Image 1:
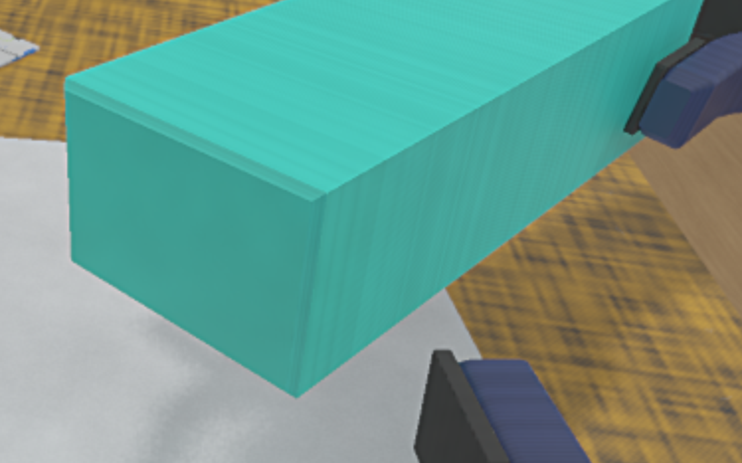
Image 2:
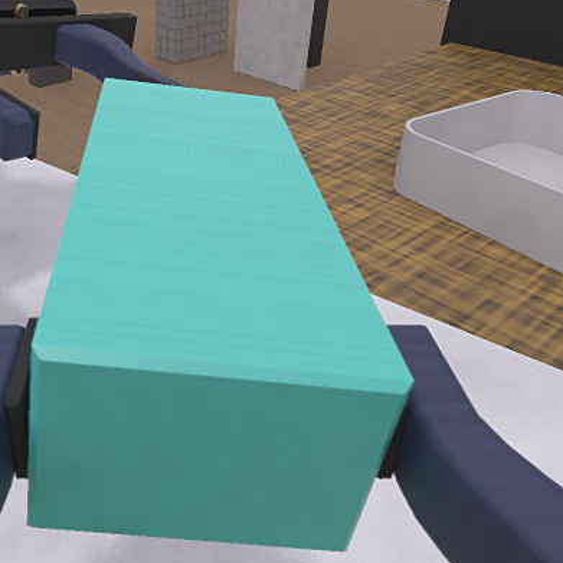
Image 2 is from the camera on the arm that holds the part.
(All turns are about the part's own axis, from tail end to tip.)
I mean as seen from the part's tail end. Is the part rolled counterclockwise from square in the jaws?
No
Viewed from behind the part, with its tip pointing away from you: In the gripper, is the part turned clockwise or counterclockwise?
Clockwise
